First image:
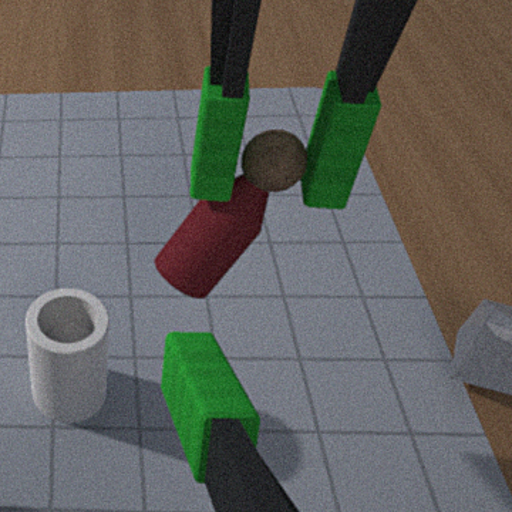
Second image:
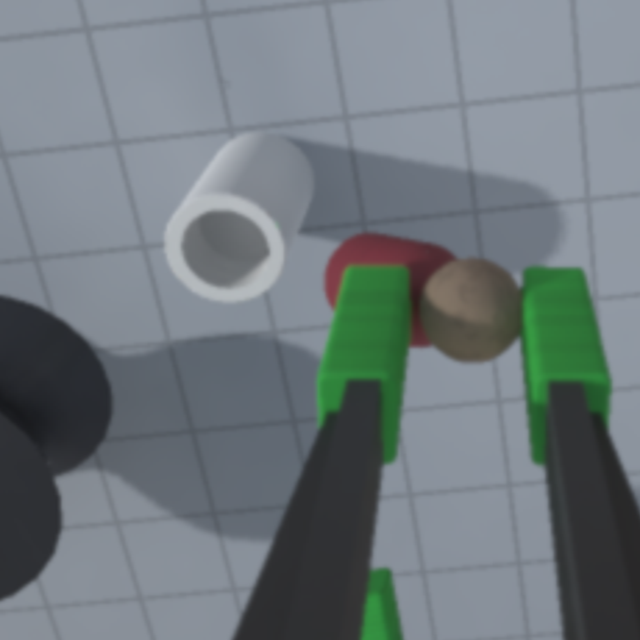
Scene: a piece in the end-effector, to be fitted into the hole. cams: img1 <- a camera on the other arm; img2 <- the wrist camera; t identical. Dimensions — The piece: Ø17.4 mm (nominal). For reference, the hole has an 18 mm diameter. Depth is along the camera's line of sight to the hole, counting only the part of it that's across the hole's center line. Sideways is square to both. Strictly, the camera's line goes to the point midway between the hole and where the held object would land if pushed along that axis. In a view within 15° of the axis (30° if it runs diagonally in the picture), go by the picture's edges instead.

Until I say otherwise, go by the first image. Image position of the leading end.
(180,277)

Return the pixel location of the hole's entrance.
(67,319)

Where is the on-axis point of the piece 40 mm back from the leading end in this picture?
(274,160)

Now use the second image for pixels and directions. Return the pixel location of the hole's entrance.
(225,249)

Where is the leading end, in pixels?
(367,278)

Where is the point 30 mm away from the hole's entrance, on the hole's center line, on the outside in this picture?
(184,324)

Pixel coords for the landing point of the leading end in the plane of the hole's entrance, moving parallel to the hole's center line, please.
(376,235)

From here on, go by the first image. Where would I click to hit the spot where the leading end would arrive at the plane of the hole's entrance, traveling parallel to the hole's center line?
(173,320)

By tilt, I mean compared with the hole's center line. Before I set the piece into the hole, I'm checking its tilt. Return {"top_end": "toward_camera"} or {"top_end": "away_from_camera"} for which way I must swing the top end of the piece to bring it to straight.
{"top_end": "toward_camera"}

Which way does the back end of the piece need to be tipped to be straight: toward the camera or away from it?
The back end needs to be tipped toward the camera.

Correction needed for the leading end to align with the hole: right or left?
Left

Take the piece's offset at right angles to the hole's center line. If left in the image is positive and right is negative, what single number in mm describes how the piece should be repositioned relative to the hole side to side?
+31.0 mm

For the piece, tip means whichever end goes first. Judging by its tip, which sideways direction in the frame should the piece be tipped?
Right

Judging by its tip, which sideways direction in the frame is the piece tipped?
Left

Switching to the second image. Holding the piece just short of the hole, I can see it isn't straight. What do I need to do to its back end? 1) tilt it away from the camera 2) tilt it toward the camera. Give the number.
1

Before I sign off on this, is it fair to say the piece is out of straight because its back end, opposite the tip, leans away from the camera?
No
